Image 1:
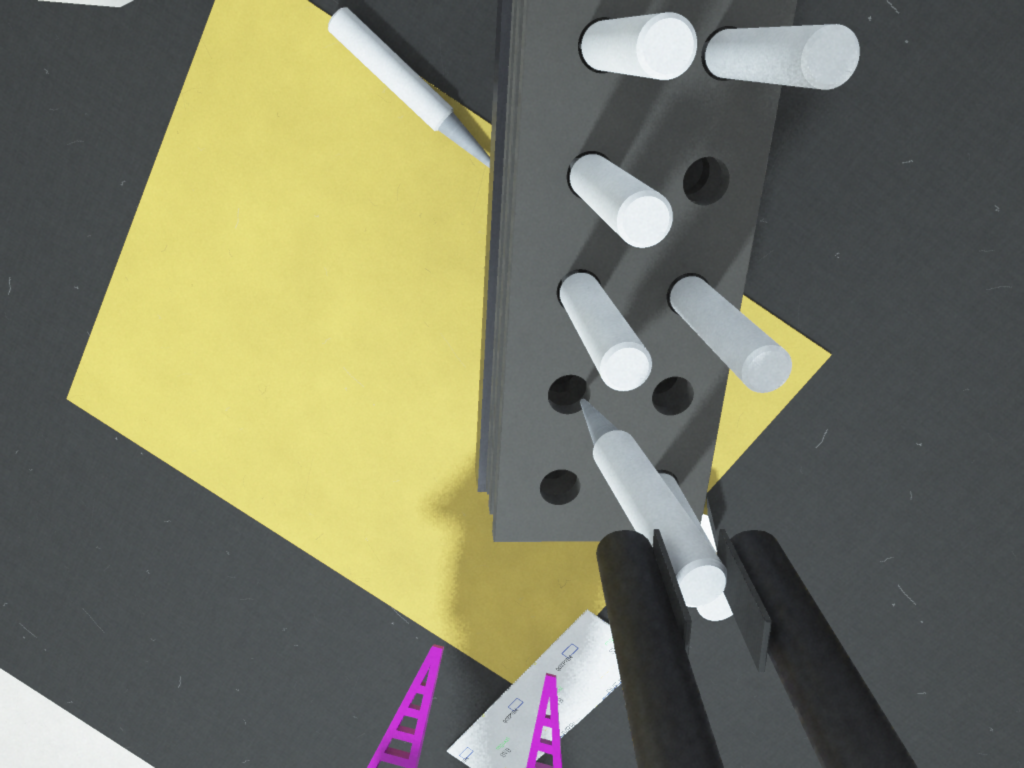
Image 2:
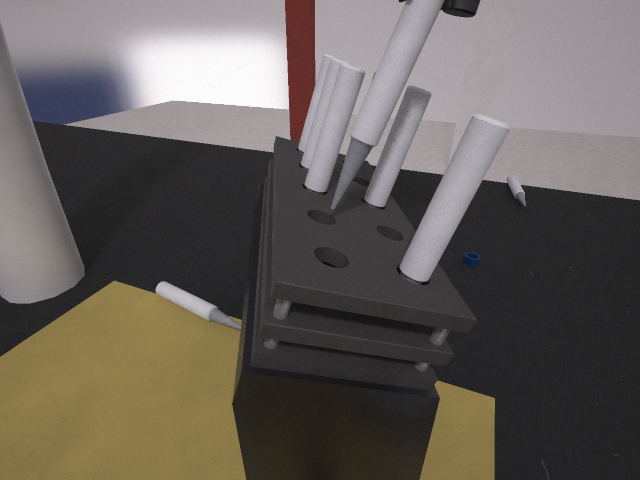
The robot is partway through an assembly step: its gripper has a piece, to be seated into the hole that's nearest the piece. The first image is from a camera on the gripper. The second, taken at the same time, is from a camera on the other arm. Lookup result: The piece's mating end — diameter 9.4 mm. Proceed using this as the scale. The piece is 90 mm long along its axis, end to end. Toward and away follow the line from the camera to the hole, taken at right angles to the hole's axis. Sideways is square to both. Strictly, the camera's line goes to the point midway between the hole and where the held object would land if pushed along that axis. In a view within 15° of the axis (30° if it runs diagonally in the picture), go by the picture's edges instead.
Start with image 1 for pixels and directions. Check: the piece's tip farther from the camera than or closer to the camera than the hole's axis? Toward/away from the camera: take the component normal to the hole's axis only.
Farther
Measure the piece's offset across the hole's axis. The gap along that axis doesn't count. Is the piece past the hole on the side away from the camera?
Yes
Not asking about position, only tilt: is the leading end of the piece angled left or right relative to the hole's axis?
Left
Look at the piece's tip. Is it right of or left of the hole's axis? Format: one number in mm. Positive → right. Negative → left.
3.0
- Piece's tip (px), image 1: (583, 401)
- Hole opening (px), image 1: (569, 394)
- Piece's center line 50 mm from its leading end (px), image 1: (637, 485)
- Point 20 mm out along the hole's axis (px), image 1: (581, 423)
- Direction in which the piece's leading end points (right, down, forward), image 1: [-0.18, -0.39, 0.90]
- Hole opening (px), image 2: (321, 217)
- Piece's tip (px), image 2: (332, 208)
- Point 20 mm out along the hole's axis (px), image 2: (336, 174)
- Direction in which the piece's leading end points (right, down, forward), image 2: [-0.36, 0.82, 0.44]
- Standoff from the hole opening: 5.0 mm
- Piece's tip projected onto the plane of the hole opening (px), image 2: (329, 218)
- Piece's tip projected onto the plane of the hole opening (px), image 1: (580, 394)
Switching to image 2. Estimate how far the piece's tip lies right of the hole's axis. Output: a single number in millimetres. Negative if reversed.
3.2
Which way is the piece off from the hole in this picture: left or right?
right
